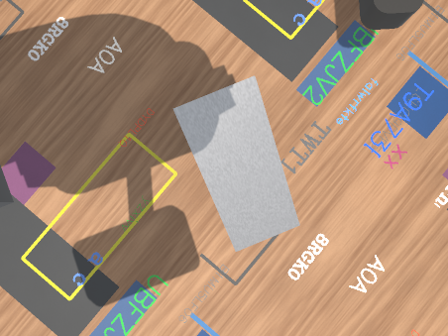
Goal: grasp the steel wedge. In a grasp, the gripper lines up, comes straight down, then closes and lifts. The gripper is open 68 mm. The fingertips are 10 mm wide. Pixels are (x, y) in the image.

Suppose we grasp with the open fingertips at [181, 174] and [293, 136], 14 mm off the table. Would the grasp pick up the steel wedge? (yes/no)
yes
